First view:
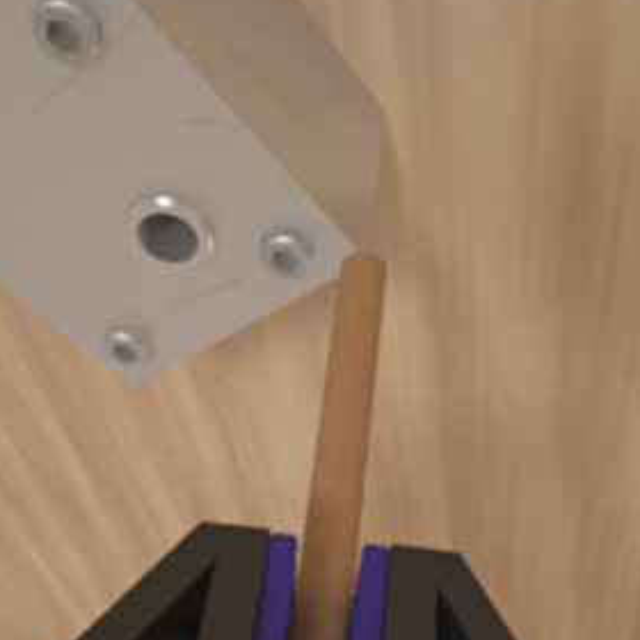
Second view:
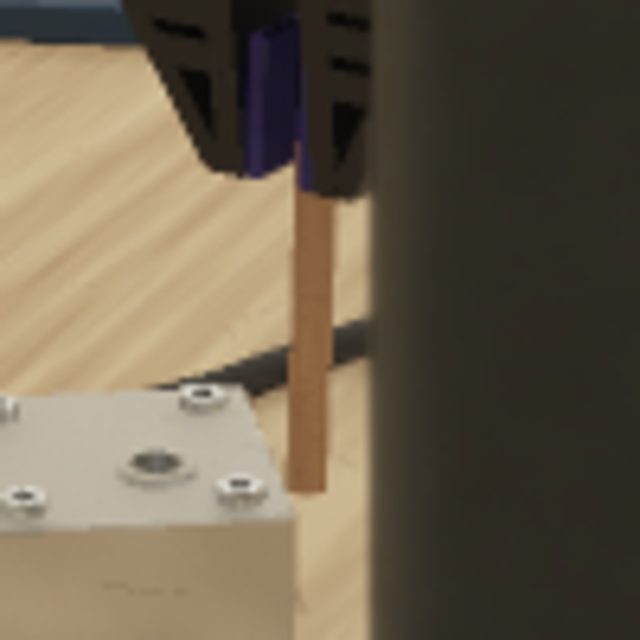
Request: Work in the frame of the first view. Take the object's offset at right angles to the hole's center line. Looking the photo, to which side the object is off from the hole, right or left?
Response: Right
